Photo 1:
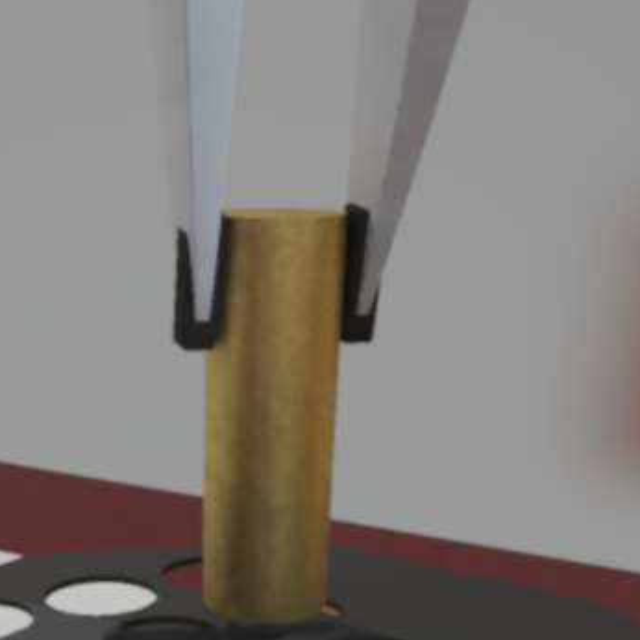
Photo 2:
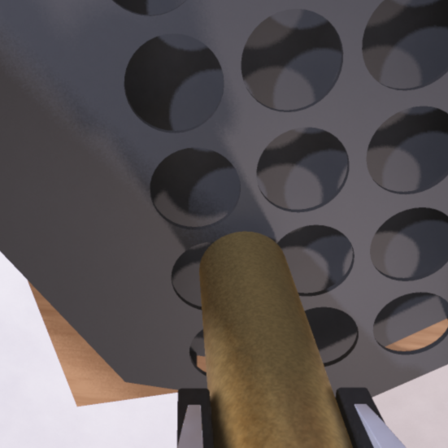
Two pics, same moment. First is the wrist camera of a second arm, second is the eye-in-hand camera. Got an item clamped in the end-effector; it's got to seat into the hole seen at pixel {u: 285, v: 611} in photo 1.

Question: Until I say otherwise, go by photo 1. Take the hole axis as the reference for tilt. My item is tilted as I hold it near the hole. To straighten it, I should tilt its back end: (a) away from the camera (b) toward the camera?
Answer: a

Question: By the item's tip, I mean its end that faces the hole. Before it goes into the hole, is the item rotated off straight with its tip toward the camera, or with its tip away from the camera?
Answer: It's rotated with its tip away from the camera.

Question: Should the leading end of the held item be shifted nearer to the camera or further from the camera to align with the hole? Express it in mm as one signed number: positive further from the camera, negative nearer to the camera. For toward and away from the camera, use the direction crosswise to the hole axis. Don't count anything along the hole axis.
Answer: 12

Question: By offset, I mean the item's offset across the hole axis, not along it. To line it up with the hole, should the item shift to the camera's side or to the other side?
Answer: the other side

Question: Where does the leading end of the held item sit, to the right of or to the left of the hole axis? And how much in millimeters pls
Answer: 6 mm left

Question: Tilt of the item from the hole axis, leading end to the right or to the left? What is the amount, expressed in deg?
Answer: 0 degrees

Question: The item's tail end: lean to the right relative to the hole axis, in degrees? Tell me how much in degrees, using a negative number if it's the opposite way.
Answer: 0

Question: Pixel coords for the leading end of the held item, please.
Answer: [264, 598]

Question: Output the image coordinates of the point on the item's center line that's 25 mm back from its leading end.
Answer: [267, 503]

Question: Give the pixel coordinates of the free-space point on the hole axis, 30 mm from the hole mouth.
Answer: [289, 501]

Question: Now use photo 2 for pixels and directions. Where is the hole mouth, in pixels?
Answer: [212, 277]

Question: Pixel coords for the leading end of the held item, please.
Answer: [242, 270]

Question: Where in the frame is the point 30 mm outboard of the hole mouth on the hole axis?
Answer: [217, 330]

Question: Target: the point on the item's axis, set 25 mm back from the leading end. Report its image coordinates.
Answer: [251, 312]

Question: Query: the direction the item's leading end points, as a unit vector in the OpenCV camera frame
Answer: [-0.01, -0.44, 0.90]

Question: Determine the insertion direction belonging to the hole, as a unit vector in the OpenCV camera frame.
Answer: [0.00, -0.47, 0.88]

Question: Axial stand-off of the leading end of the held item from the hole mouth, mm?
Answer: 8 mm

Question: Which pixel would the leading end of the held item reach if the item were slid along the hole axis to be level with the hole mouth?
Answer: [240, 258]

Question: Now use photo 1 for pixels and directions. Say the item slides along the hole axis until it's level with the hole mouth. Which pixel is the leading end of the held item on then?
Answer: [263, 628]

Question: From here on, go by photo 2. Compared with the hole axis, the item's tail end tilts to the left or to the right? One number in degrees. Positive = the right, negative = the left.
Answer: 1
